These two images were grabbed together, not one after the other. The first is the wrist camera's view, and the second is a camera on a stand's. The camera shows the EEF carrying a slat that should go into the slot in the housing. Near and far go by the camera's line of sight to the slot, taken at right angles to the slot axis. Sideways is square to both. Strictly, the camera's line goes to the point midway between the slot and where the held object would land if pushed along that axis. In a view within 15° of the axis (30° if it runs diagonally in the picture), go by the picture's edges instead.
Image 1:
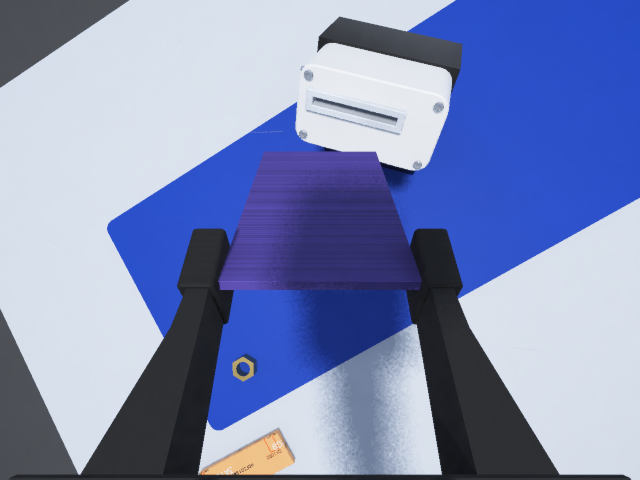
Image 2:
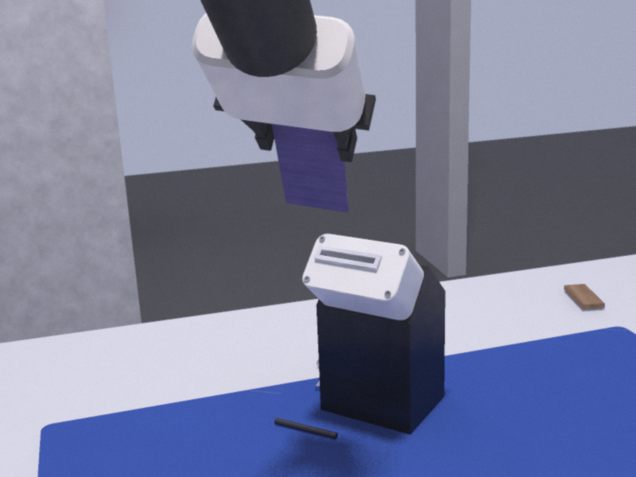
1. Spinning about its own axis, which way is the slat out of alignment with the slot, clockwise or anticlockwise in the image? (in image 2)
It's out anticlockwise.
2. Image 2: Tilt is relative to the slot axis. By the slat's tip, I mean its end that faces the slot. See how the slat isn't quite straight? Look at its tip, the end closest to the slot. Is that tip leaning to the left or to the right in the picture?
Left
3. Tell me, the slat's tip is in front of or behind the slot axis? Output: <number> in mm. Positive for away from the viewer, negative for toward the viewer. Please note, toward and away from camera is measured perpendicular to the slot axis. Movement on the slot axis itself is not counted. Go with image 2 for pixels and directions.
6.2
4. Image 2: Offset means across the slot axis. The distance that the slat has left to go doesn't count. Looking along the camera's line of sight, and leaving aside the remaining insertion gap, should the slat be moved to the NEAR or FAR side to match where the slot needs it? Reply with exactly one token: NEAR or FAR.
NEAR
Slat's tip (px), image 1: (320, 154)
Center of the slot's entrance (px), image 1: (353, 111)
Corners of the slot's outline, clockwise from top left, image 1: (312, 97), (397, 118), (395, 126), (311, 104)
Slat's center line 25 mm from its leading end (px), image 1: (320, 181)
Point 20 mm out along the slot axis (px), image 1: (344, 129)
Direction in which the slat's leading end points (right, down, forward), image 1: [0.00, -0.55, 0.83]
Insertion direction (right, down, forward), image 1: [0.29, -0.67, 0.69]
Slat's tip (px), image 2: (316, 206)
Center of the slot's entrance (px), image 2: (346, 256)
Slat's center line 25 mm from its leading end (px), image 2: (313, 183)
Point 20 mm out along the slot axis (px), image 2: (336, 244)
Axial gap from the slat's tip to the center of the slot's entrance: 59.7 mm
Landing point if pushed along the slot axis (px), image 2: (349, 245)
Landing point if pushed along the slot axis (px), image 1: (354, 94)
